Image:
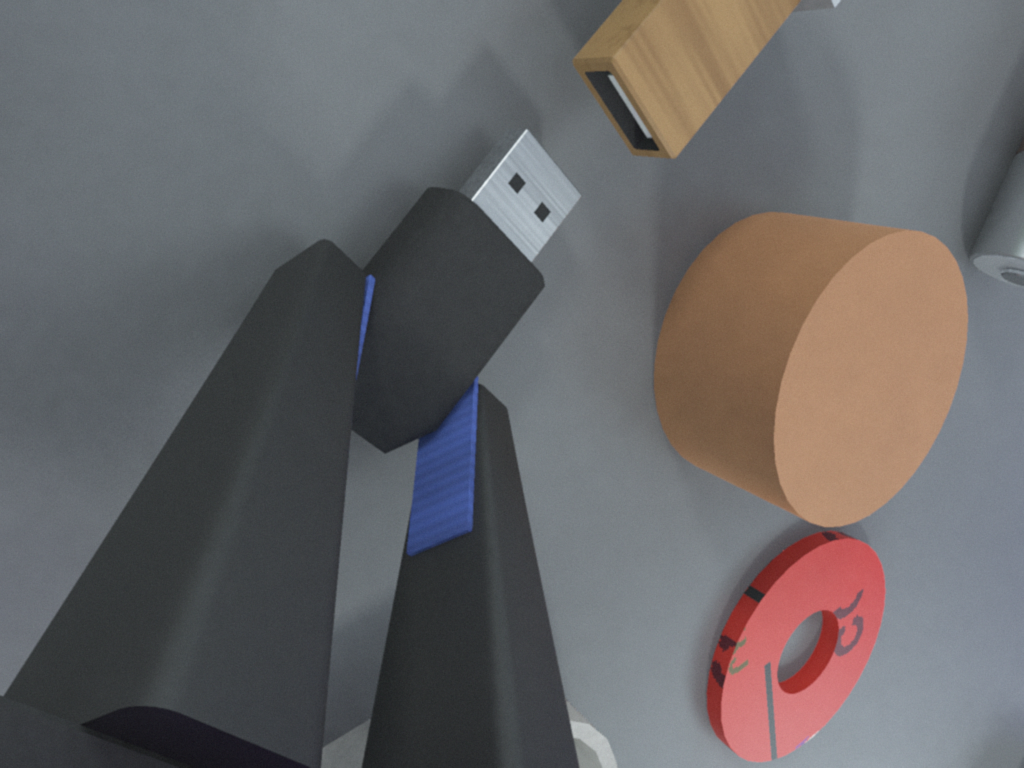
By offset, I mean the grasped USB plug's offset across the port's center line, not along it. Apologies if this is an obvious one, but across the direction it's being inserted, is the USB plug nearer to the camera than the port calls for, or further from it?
further

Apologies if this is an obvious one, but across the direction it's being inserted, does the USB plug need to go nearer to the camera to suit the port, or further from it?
nearer

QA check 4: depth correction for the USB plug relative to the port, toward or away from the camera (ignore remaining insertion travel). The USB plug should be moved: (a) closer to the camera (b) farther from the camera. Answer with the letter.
a

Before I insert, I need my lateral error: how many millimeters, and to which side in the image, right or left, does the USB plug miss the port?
3 mm, left

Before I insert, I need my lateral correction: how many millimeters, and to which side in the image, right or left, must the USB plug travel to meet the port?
3 mm, right

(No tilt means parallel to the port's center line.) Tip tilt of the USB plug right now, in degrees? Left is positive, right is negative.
+2°
